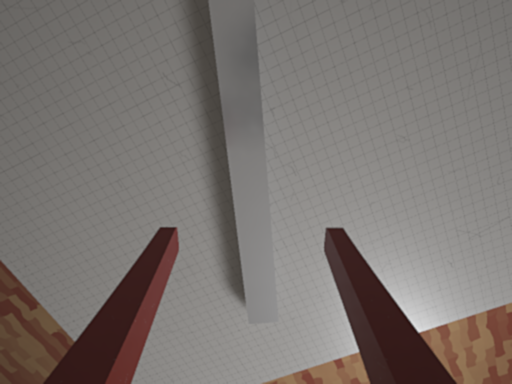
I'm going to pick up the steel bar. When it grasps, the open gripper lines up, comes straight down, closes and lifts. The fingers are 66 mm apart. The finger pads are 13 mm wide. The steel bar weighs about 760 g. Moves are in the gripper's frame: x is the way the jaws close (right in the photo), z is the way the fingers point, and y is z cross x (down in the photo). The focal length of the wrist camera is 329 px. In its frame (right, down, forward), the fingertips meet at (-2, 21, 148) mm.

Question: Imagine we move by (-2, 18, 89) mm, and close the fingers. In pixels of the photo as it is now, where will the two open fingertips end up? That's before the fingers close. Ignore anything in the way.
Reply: (203, 195) and (294, 195)

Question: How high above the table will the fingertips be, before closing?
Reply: 10 mm

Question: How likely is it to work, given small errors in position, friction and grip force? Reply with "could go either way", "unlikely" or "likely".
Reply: likely

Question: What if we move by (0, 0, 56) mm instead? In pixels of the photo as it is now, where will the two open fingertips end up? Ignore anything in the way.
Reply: (197, 189) and (306, 190)

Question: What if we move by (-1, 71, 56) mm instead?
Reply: (202, 284) and (297, 284)

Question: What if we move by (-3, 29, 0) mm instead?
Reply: (178, 289) and (314, 289)

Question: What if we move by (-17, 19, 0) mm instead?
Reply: (145, 272) and (285, 272)
